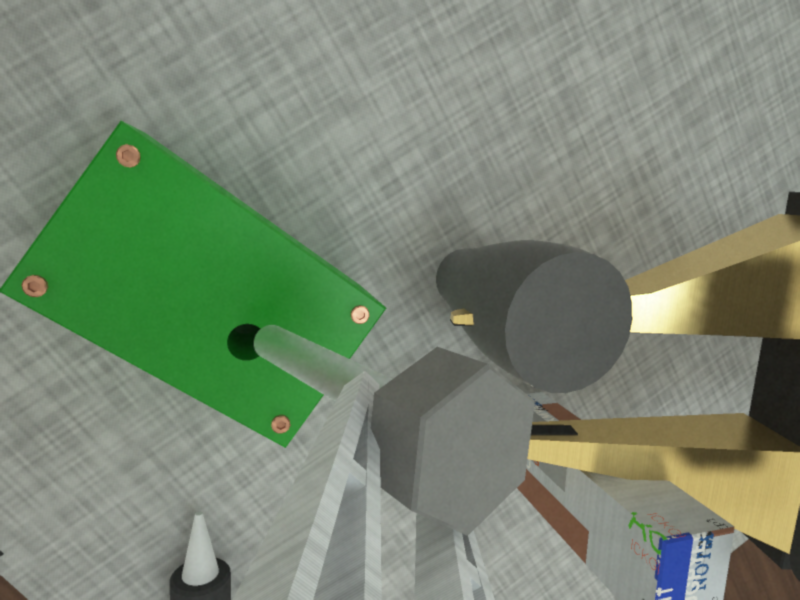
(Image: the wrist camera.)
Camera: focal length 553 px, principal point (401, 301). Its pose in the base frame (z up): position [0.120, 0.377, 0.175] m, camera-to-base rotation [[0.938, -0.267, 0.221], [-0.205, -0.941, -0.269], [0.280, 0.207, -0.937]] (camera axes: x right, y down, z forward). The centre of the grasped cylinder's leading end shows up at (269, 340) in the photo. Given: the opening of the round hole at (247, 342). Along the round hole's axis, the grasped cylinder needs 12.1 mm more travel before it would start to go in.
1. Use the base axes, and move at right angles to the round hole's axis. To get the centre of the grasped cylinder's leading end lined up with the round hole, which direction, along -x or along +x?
-x

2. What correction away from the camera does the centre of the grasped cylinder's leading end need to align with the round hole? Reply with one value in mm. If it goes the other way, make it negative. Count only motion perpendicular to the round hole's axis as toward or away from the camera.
3

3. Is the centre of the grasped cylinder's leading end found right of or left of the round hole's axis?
Right

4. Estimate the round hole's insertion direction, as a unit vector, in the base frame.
[0.00, 0.00, -1.00]

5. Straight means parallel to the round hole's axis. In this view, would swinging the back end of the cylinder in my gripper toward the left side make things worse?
No

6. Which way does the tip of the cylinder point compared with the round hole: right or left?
Left

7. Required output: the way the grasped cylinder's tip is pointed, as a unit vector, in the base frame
[-0.33, 0.05, -0.94]
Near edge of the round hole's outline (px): (244, 323)
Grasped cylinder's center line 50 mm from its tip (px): (391, 405)
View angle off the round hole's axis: 16 deg
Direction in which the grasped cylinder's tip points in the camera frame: [-0.59, -0.15, 0.80]
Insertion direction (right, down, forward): [-0.28, -0.21, 0.94]
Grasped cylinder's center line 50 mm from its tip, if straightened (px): (287, 433)
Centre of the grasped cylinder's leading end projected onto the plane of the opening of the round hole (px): (266, 327)
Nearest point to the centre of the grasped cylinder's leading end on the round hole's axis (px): (247, 356)
